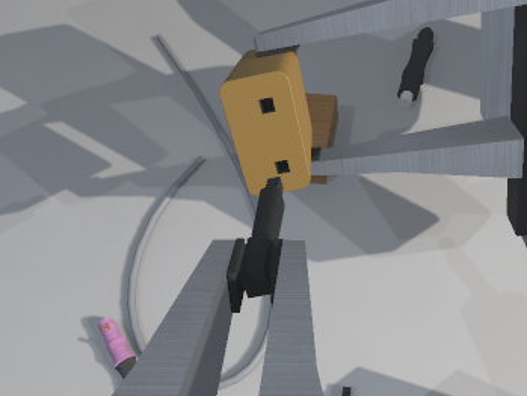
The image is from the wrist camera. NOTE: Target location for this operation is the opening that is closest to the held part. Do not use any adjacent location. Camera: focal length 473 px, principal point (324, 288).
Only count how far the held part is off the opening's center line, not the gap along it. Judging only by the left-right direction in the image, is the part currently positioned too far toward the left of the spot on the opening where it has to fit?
Yes
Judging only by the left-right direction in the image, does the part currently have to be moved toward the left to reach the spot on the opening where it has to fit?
No
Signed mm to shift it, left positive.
-1 mm
